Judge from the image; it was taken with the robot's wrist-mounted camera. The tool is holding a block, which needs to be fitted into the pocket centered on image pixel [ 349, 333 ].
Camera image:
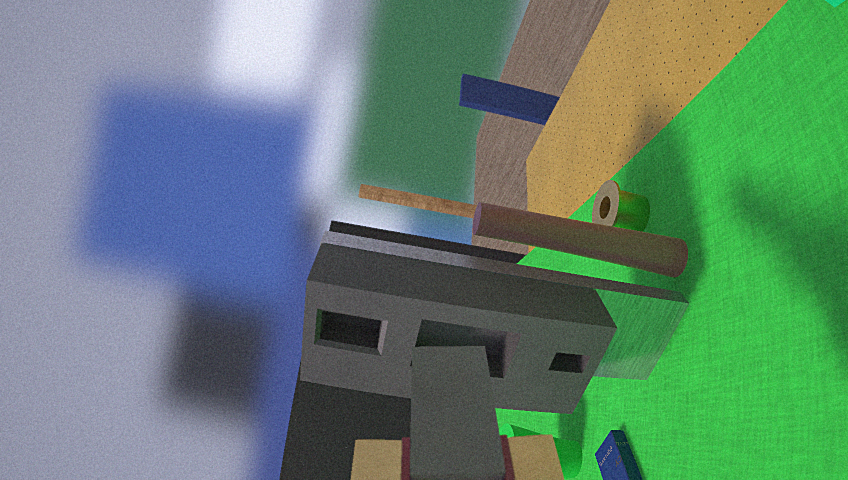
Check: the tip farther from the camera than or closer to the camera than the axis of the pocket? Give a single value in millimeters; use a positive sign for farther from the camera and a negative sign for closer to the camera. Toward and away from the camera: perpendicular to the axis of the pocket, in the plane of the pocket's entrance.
-22.3
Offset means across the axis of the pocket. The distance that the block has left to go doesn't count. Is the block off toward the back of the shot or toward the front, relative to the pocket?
Toward the front
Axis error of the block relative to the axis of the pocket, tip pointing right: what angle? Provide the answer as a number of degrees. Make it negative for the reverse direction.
0
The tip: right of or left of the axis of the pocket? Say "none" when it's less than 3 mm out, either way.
right
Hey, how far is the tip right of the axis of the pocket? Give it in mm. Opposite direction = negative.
36.4
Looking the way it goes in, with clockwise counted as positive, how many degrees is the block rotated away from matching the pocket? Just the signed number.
-12
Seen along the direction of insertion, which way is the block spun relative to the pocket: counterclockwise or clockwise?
It's spun counterclockwise.
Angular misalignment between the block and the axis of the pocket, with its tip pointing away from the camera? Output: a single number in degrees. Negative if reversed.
0
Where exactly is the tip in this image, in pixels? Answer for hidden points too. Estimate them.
(447, 360)
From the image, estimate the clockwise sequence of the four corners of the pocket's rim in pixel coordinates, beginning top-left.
(321, 313), (382, 323), (377, 351), (318, 341)
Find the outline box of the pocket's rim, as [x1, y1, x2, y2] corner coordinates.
[318, 313, 382, 351]
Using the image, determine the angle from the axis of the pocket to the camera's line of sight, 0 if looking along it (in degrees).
39
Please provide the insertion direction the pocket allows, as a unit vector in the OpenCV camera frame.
[-0.01, -0.45, 0.89]
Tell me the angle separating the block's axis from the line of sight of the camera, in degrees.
42
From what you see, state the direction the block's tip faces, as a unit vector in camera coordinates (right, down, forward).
[-0.01, -0.45, 0.89]
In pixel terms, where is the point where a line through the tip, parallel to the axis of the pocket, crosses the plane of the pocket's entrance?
(442, 295)
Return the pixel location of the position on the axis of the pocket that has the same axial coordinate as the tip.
(337, 399)
